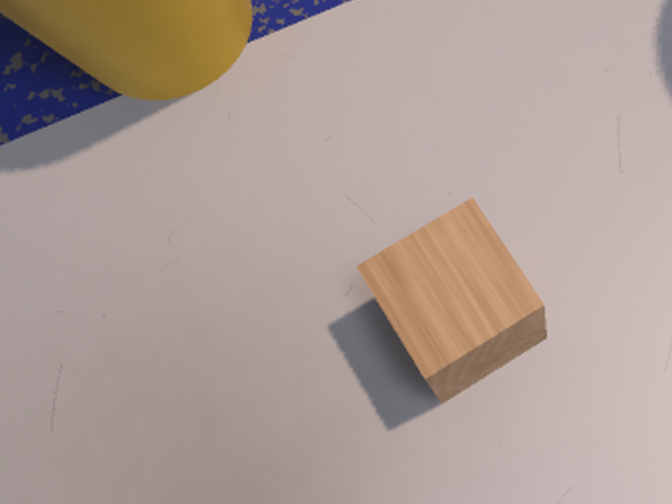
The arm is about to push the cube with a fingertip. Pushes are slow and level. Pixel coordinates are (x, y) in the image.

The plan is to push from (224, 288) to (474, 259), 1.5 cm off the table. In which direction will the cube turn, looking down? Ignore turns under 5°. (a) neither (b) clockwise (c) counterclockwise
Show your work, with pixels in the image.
In the image, it goes mostly right.
The center of mass is at (456, 304).
The push's line passes above the center of mass.
Pushing right, above the center of mass, turns it clockwise.
Answer: b
